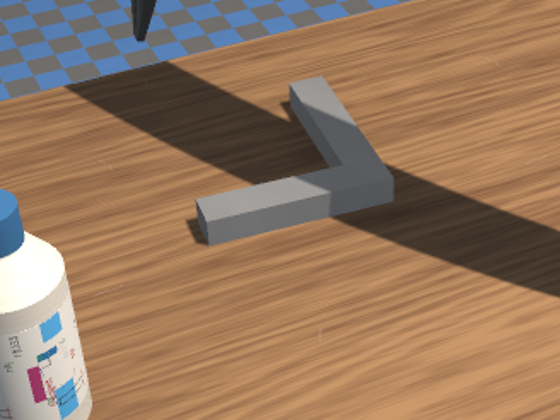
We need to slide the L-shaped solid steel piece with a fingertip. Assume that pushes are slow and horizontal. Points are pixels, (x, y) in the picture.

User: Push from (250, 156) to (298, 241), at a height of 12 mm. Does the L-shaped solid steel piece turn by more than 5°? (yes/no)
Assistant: yes
